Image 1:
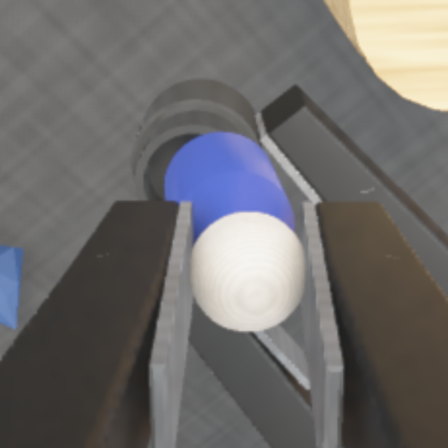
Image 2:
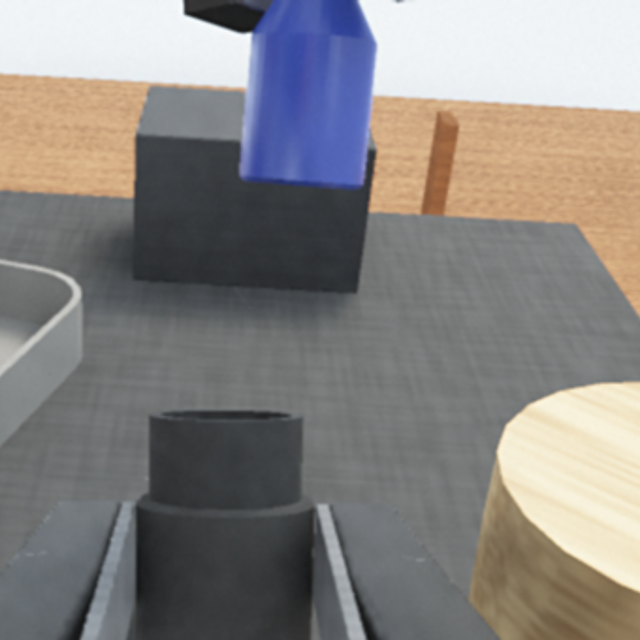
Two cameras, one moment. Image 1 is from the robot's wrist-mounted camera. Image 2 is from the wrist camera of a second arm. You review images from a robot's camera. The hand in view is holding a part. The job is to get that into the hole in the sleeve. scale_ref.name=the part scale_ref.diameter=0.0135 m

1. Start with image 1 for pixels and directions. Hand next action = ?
Swing the part's rear end 8 deg to the left and 3 deg toward the viewer, pivoting on its leading end. Move the part 3 mm to the left and 8 mm away from the viewer. Then slide it straight in.

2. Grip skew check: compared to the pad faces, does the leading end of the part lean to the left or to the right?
Left
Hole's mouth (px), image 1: [193, 183]
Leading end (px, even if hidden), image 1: [219, 184]
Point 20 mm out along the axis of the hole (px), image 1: [186, 227]
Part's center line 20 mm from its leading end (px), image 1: [240, 248]
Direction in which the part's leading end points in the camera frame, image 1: [-0.11, -0.39, 0.91]
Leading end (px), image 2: [300, 184]
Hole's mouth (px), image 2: [226, 414]
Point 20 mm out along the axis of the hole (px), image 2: [228, 228]
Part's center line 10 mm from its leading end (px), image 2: [310, 87]
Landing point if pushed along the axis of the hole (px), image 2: [295, 413]
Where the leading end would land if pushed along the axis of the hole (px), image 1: [223, 134]
